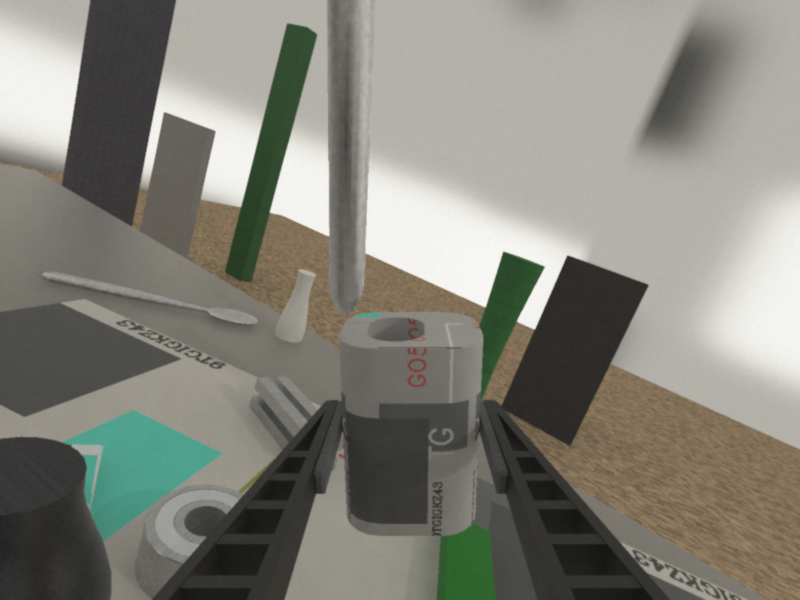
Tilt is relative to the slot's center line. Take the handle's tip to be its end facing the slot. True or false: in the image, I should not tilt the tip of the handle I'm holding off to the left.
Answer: True
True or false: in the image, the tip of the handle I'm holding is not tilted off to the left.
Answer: False
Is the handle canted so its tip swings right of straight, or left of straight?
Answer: Left
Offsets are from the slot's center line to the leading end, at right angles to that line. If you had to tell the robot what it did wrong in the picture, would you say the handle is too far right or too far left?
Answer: I'd say it's too far left.
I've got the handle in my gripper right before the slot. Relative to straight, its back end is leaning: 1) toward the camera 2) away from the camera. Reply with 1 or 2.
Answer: 1
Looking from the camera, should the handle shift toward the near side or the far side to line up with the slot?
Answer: Far side
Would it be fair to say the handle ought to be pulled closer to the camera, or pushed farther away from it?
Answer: pushed
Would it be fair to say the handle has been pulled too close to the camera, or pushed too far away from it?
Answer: pulled
